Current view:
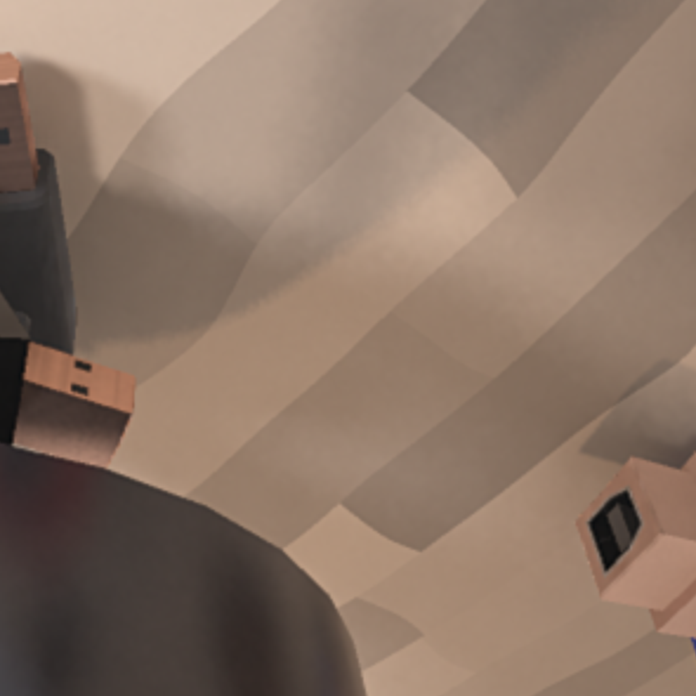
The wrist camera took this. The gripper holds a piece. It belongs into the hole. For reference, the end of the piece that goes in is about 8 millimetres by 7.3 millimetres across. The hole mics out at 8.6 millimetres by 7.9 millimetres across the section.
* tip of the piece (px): (121,420)
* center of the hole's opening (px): (615,527)
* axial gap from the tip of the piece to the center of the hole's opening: 69.6 mm
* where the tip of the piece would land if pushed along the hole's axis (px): (624,550)

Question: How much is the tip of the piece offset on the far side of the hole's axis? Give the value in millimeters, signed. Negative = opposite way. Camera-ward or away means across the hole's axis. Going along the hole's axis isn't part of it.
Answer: -2.9

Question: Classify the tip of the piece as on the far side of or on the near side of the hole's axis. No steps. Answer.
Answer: near side

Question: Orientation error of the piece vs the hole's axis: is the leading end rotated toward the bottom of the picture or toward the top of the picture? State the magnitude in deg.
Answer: down, 1°
